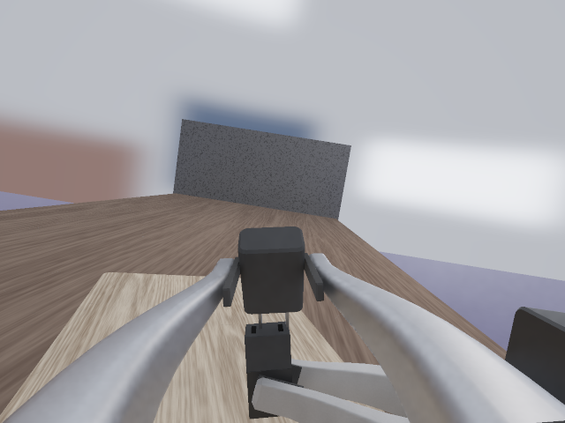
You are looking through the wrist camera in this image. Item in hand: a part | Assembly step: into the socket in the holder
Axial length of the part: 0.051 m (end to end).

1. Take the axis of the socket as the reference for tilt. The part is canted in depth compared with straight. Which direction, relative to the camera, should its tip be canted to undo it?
Toward the camera
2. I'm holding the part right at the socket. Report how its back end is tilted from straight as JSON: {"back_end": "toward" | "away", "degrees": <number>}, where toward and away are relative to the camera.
{"back_end": "toward", "degrees": 25}
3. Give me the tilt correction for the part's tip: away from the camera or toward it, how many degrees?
Toward the camera, 25°
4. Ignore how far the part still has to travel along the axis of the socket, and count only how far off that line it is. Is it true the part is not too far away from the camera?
No
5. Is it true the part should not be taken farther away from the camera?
Yes
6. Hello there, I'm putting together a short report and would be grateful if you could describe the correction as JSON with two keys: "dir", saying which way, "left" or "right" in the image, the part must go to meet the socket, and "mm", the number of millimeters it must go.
{"dir": "left", "mm": 3.4}
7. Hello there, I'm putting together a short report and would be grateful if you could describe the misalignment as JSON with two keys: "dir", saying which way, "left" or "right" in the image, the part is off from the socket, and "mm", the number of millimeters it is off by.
{"dir": "right", "mm": 3.4}
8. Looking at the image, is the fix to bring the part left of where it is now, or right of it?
The fix is to bring it left.
